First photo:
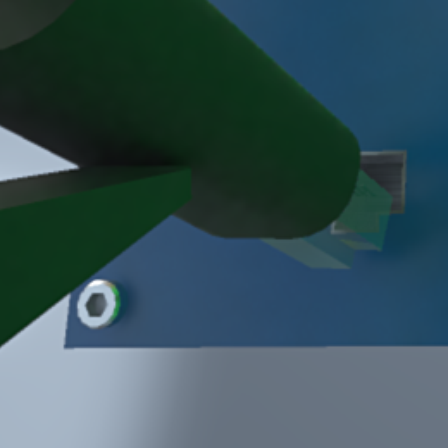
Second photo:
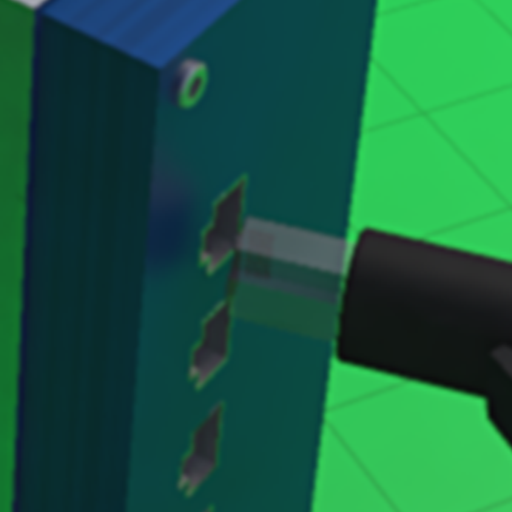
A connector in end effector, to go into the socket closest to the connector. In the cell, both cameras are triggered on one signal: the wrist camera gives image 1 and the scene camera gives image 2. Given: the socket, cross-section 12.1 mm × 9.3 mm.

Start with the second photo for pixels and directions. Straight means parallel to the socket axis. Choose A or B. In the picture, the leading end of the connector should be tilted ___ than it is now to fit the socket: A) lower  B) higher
B
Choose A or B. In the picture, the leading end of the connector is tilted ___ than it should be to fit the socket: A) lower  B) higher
A
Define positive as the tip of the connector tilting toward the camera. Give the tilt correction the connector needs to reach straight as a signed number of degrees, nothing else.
-13
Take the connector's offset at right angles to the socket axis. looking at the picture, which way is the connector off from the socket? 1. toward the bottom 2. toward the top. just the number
1
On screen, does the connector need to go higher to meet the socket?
Yes
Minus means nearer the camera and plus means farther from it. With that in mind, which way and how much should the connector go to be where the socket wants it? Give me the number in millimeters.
+2.9 mm
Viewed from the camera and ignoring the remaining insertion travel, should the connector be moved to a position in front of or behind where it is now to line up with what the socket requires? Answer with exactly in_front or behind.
behind
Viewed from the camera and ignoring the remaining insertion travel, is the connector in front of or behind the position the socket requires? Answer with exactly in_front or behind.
in_front
